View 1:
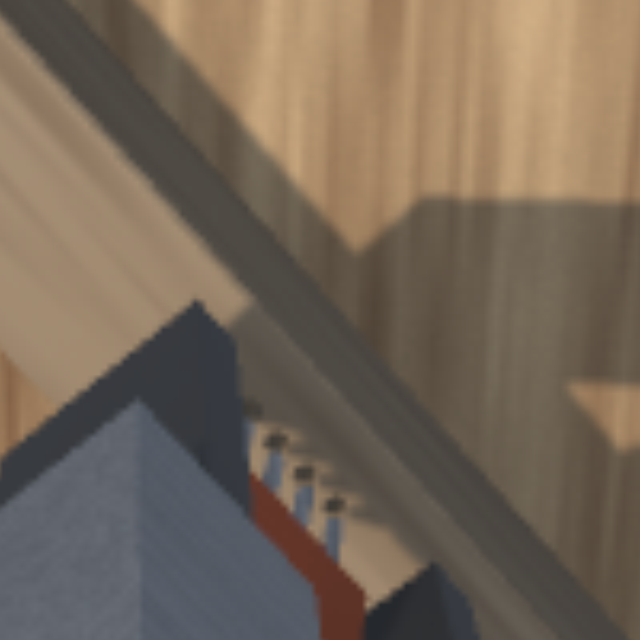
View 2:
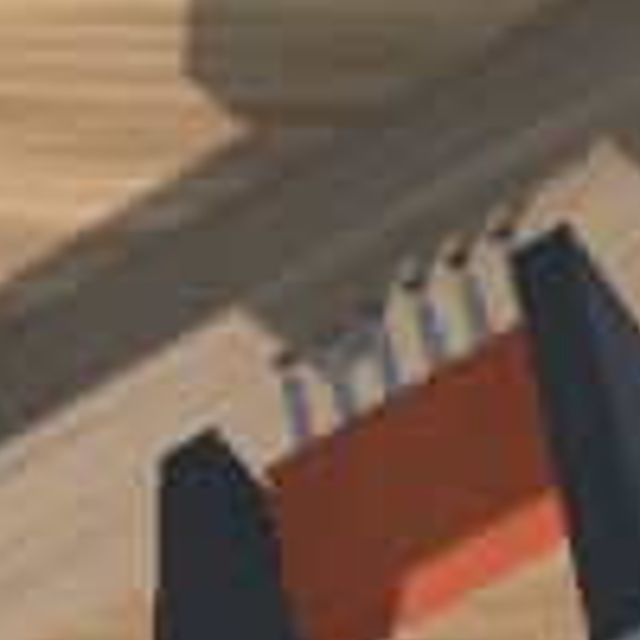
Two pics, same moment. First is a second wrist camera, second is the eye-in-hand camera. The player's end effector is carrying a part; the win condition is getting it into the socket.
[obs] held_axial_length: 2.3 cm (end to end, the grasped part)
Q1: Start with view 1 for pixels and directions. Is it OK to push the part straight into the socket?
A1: Yes. It's lined up and straight, so push it straight in.
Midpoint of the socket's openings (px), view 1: [262, 428]
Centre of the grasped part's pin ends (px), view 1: [260, 443]
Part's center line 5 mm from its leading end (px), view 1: [252, 479]
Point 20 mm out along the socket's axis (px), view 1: [228, 579]
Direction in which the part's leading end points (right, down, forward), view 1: [0.16, -0.56, 0.81]
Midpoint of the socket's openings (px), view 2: [394, 298]
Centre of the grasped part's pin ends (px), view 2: [400, 318]
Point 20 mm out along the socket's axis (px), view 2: [451, 511]
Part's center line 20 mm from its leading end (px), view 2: [459, 535]
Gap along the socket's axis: 2.2 mm
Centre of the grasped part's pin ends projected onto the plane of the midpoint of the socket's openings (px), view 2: [394, 297]
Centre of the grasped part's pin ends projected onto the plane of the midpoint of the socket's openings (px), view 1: [264, 428]
